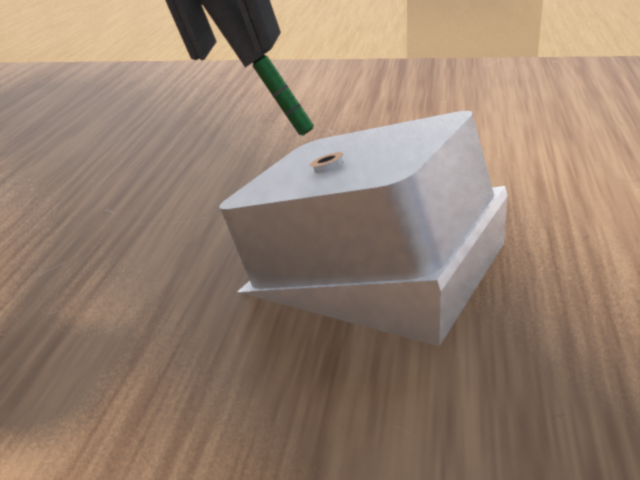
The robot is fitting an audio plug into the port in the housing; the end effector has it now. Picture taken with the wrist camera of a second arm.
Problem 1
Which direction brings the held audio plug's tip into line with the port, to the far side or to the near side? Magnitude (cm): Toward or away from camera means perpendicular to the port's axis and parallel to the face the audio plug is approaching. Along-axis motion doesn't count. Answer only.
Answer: far side, 0.17 cm

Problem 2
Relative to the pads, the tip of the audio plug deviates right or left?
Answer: right

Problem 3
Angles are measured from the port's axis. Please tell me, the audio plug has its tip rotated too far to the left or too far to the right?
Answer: Too far to the right.

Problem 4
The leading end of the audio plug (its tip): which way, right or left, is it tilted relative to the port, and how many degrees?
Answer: Right, 14.7°

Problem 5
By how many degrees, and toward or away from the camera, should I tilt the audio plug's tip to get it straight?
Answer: 6.0 degrees, away from the camera.

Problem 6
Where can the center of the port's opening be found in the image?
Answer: (326, 159)

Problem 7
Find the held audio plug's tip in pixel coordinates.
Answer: (308, 132)

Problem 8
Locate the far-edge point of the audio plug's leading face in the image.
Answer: (307, 131)

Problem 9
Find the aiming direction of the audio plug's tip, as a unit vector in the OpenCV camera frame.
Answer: [0.56, 0.80, 0.22]

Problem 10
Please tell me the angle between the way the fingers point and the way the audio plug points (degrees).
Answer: 29.8°

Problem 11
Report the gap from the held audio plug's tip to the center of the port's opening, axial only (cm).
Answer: 1.17 cm

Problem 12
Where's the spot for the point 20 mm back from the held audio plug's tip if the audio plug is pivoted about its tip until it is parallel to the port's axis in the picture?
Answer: (288, 77)

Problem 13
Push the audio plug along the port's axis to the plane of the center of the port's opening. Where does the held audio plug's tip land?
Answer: (318, 163)

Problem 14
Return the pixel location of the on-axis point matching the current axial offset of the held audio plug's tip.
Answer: (315, 128)
